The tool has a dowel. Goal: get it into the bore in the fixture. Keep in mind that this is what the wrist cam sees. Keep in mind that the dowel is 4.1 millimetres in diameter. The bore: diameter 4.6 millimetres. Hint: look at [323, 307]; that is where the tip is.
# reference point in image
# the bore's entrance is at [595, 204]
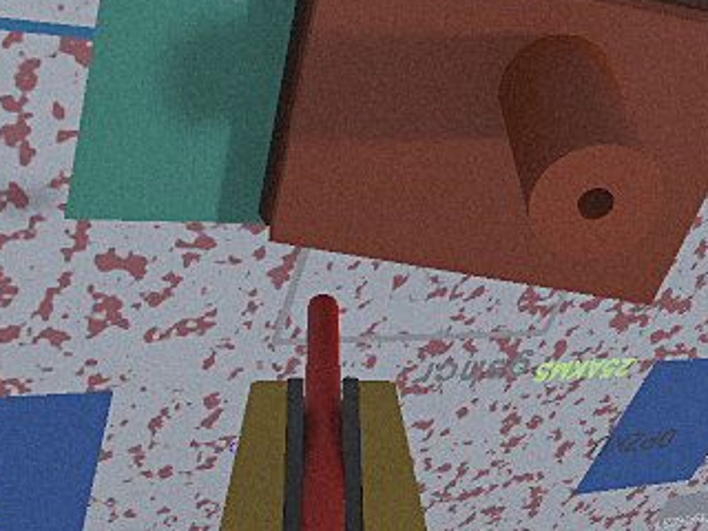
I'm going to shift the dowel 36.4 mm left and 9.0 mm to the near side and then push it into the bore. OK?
Not yet. That move goes the wrong way. Swing the dowel's back end 3.4 degrees left and 13.7 degrees to the far side, pivoting on its tip. Move the dowel 36.4 mm right and 9.0 mm to the near side. Then push it straight in.
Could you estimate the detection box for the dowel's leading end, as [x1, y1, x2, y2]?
[307, 293, 338, 321]
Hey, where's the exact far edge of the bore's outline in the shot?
[596, 219]
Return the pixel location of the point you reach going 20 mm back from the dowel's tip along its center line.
[323, 375]
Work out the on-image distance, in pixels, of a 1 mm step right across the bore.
8.3
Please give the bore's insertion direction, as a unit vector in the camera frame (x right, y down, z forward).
[0.01, -0.65, 0.76]
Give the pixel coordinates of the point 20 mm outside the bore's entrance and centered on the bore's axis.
[629, 301]
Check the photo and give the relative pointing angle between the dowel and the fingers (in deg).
22.4
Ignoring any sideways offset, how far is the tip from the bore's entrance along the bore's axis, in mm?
0.6 mm
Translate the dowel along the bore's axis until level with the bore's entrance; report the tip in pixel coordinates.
[323, 304]
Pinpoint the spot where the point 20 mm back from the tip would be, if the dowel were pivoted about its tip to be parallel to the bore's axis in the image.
[321, 409]
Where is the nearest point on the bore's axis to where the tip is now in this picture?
[596, 206]
